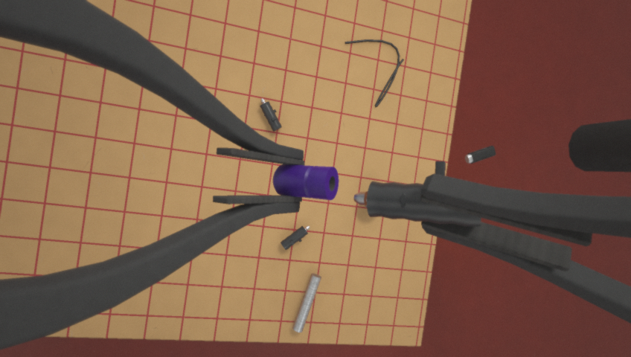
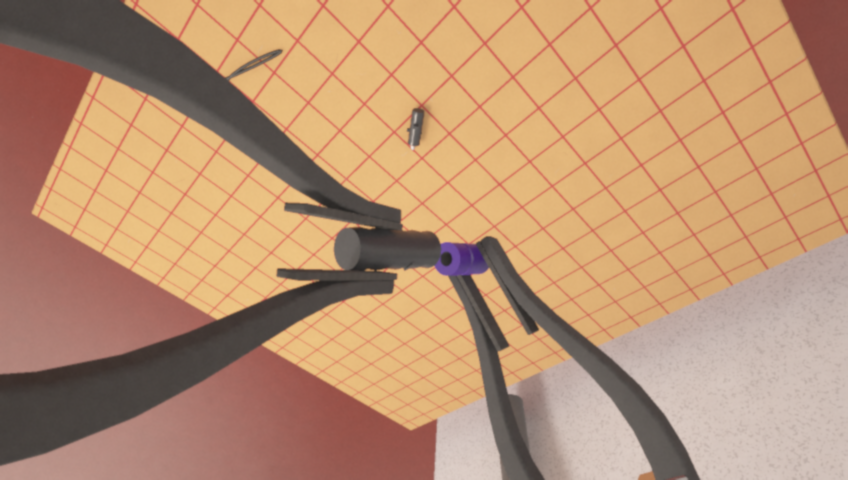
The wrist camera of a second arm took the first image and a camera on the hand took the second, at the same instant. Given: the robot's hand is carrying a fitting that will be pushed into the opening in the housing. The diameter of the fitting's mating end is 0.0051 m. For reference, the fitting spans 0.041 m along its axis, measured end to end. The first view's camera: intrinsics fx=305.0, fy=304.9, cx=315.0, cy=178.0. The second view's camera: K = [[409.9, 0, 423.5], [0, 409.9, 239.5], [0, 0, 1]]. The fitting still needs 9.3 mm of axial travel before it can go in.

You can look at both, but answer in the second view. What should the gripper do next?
Move the fitting 3.4 mm down in the image and 3.4 mm away from the camera. Then push it straight in.
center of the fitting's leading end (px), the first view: (355, 197)
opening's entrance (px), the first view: (332, 183)
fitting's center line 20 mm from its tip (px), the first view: (410, 201)
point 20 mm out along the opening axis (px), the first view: (384, 187)
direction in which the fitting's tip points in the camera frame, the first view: [-0.89, -0.04, 0.45]
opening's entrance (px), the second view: (446, 258)
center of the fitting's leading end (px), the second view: (438, 249)
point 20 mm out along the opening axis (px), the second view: (411, 258)
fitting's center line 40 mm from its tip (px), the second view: (350, 248)
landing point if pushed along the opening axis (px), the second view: (453, 250)
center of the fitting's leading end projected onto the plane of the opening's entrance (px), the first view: (332, 195)

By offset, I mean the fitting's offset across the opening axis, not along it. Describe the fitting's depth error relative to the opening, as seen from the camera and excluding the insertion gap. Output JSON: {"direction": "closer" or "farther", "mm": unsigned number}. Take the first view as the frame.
{"direction": "farther", "mm": 1.1}
